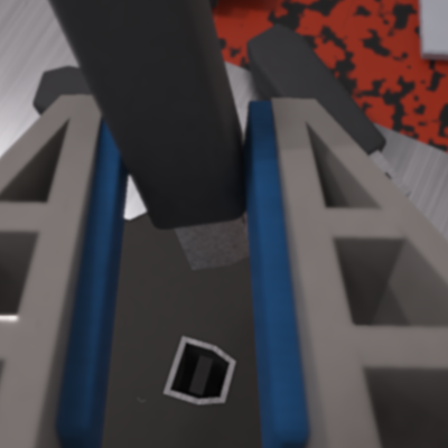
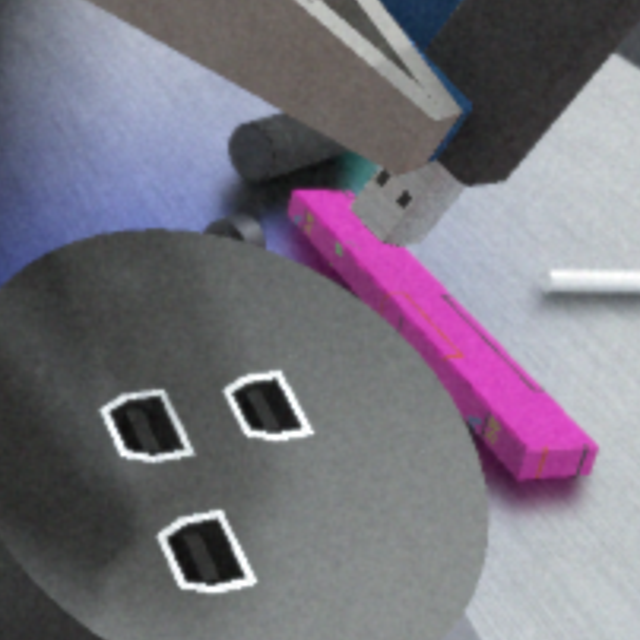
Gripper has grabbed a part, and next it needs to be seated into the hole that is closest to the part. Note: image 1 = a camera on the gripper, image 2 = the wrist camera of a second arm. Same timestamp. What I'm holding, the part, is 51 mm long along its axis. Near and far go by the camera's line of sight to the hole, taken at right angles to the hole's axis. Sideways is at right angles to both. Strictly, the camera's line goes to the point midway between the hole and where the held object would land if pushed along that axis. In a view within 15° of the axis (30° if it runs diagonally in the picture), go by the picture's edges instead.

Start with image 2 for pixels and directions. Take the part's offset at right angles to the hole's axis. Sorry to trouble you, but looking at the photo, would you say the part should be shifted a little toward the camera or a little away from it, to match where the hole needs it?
away
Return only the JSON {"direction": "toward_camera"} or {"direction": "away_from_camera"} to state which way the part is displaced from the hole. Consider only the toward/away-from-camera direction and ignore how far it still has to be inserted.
{"direction": "toward_camera"}
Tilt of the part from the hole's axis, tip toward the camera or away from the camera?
toward
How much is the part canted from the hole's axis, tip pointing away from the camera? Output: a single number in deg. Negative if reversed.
-14
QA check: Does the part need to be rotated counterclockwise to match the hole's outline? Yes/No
No
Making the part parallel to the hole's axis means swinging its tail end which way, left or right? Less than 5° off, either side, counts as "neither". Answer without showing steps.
left
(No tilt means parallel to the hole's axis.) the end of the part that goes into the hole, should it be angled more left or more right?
right
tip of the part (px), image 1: [221, 240]
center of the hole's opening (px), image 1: [201, 372]
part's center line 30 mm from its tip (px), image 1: [155, 50]
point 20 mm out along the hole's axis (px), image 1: [208, 311]
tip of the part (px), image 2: [380, 223]
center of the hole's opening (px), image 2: [265, 407]
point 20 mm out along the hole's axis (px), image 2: [324, 309]
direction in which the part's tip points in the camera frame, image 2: [-0.52, 0.70, 0.49]
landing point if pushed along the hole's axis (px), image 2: [265, 412]
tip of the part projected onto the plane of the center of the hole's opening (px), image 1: [205, 369]
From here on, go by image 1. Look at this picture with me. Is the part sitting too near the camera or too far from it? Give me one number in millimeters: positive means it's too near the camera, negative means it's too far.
-1 mm
